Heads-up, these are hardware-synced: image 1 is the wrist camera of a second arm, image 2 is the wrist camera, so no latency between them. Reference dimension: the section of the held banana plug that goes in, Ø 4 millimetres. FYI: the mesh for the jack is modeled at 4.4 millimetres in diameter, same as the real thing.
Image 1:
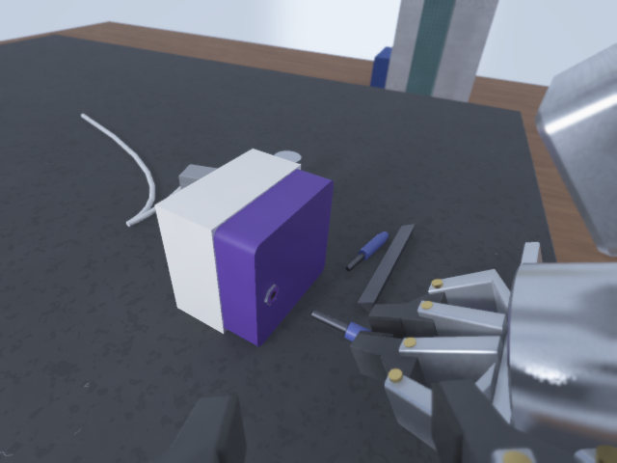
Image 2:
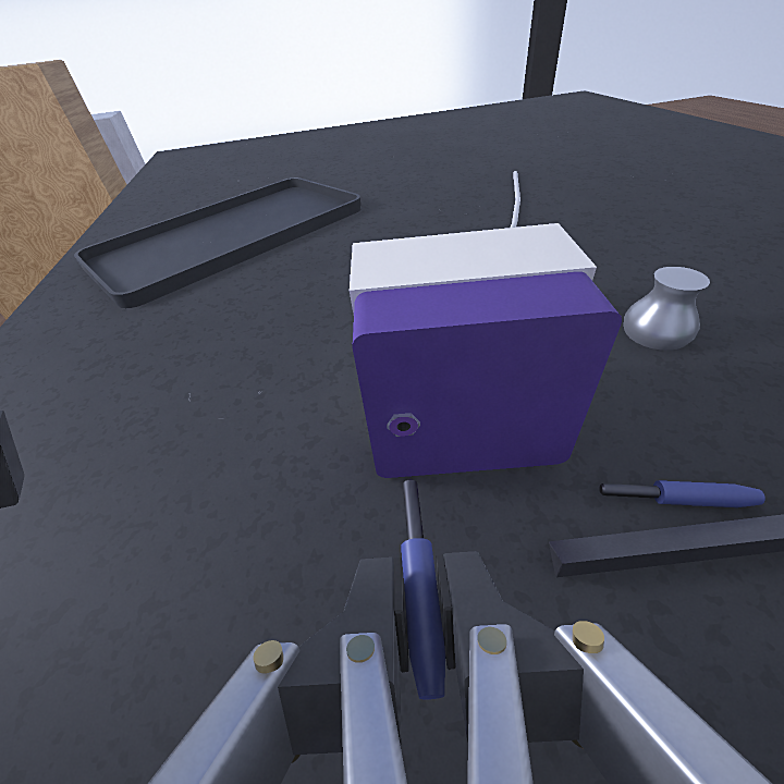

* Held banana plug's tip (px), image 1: (312, 312)
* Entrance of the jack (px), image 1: (273, 295)
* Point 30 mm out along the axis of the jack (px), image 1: (329, 323)
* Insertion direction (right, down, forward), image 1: [-0.86, -0.34, 0.37]
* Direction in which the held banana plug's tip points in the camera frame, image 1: [-0.87, -0.34, 0.36]
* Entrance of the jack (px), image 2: (403, 426)
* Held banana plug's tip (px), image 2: (409, 482)
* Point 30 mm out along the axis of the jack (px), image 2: (410, 513)
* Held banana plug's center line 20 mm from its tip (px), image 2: (417, 553)
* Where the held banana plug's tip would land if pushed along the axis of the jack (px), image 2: (405, 425)
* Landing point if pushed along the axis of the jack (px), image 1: (273, 293)
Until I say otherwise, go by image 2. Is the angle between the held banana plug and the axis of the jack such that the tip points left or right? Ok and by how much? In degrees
Left, 1°
